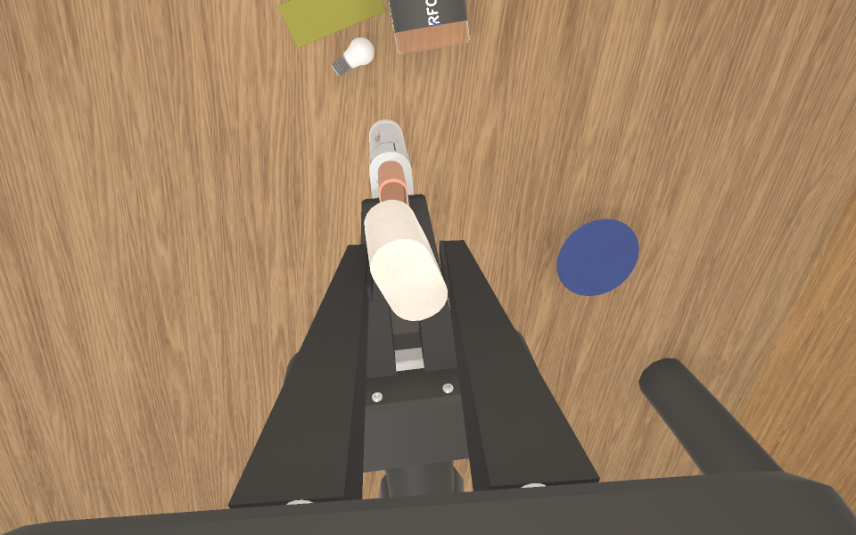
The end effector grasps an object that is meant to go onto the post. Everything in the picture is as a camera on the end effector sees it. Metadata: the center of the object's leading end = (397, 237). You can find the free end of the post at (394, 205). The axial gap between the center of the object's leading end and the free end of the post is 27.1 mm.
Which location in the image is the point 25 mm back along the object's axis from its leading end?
(408, 273)

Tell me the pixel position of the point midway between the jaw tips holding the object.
(406, 248)

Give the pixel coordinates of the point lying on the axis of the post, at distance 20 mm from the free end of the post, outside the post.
(397, 226)

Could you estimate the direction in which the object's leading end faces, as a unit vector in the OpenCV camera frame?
[-0.18, -0.47, 0.87]

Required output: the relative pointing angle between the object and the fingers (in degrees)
12 degrees

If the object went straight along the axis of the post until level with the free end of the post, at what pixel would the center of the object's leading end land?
(394, 207)

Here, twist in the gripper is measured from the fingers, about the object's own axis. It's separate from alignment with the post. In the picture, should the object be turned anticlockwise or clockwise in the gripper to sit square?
clockwise

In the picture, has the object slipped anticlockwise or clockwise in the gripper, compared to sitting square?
anticlockwise

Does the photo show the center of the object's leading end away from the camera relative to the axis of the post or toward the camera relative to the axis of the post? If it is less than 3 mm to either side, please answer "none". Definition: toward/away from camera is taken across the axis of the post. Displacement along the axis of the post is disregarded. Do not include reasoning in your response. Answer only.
none

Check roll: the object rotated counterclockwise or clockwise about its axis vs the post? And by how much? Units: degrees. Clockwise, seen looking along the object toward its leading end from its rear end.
counterclockwise, 21 degrees

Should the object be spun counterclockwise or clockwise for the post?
Clockwise

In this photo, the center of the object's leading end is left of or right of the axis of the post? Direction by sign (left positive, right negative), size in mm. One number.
0.3

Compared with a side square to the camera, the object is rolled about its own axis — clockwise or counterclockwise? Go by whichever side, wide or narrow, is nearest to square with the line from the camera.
counterclockwise
